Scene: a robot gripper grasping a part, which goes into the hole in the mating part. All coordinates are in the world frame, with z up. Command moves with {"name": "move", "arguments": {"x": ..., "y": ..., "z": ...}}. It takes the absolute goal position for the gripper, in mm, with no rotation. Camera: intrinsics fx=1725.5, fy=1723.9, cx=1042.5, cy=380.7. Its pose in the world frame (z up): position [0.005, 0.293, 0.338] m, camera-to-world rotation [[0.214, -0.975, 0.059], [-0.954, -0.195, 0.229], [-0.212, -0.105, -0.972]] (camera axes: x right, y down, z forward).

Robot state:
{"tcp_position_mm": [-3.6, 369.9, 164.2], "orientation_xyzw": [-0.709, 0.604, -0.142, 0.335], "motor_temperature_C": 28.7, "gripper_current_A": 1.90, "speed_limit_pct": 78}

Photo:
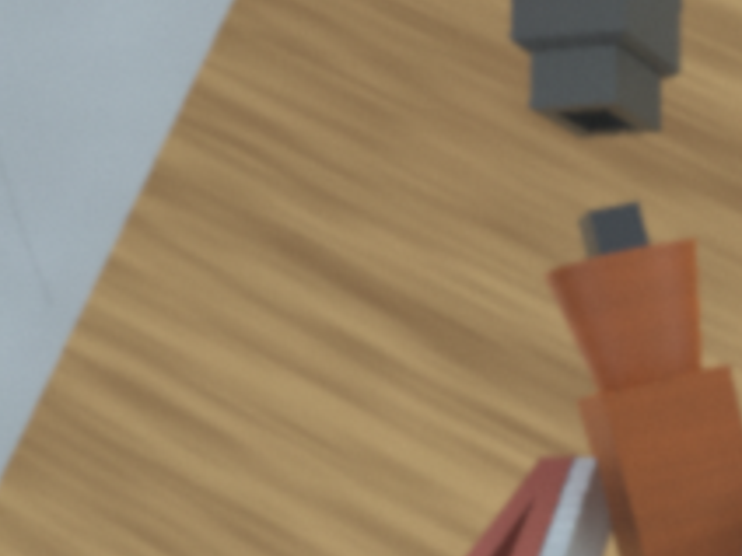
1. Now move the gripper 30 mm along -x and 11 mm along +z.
{"name": "move", "arguments": {"x": -33.6, "y": 369.9, "z": 175.2}}
